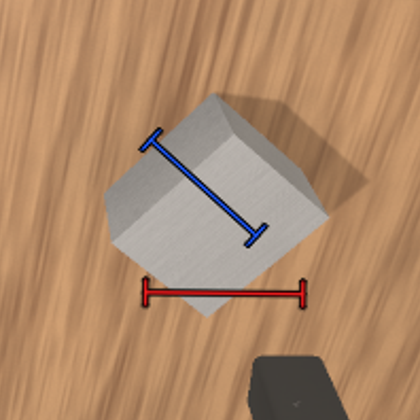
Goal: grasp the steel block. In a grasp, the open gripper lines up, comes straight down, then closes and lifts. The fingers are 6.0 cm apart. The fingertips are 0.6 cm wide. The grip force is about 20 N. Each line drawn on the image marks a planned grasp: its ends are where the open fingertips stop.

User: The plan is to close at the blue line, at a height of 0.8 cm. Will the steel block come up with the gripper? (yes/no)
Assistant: yes
